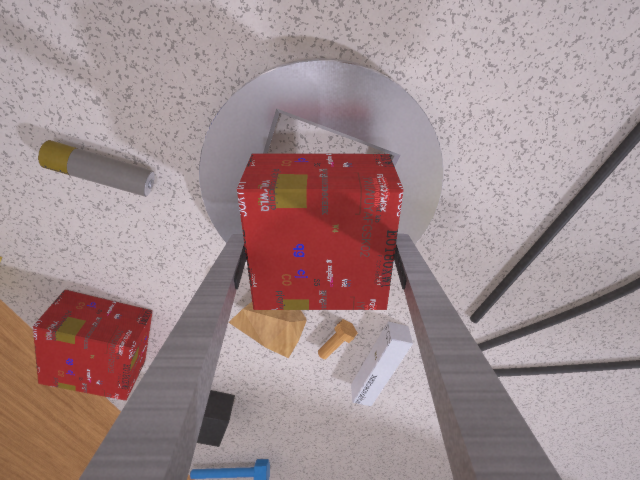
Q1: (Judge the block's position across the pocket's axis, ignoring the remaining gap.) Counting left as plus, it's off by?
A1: -1.4 mm
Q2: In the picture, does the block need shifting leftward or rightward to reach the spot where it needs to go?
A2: It needs shifting leftward.
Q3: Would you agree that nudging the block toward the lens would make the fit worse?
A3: Yes
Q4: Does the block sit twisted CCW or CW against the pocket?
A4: It sits twisted 20° CCW.
